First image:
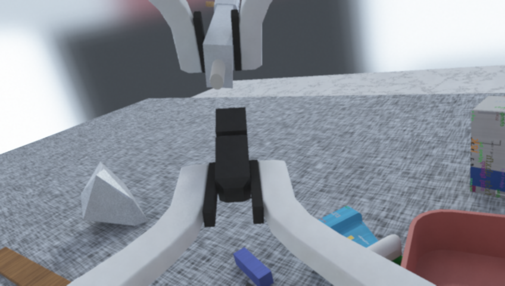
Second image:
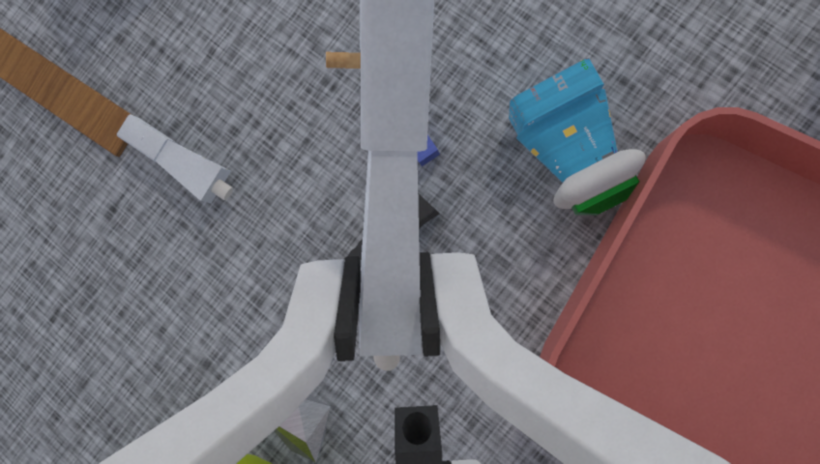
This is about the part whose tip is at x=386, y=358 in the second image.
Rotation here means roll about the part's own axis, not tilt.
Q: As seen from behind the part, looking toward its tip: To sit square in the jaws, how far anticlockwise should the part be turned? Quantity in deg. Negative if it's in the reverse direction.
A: -3
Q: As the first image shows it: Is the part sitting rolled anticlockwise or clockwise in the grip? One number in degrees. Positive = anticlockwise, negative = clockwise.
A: -3
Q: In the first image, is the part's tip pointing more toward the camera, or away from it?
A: Toward
